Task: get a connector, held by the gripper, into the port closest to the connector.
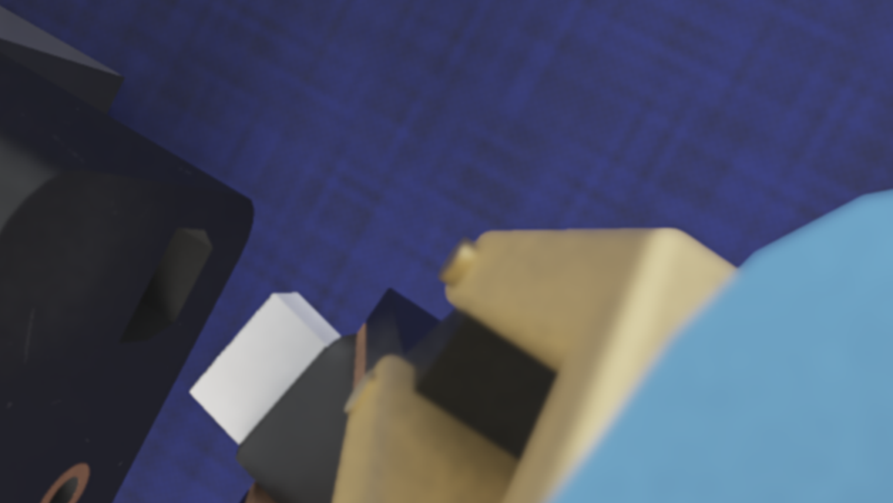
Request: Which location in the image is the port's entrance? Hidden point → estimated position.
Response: (171, 285)
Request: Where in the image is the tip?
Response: (251, 339)
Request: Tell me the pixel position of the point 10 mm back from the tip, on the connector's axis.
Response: (301, 391)
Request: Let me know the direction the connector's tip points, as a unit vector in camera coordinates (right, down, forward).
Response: [-0.70, -0.66, 0.27]
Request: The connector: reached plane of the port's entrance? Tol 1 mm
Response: no
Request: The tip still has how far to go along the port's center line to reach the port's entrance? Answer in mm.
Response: 15.3 mm
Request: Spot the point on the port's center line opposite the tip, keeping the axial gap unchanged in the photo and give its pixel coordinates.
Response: (258, 340)
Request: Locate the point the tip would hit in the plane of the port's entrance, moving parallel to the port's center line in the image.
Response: (163, 283)
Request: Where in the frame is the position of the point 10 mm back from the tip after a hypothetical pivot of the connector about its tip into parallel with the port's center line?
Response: (311, 377)
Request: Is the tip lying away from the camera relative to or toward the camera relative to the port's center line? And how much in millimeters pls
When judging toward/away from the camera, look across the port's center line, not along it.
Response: 2.8 mm toward
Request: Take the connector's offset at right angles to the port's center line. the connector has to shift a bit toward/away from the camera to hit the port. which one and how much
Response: away, 2.8 mm
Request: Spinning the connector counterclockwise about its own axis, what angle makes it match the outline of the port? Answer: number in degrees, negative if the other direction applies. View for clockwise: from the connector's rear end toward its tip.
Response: 0.0
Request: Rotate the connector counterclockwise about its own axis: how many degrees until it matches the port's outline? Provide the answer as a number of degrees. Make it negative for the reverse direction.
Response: 0.0
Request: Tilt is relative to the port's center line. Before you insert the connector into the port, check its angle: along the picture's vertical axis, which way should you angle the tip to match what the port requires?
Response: Down
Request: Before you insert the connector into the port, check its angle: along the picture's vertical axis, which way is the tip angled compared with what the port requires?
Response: Up
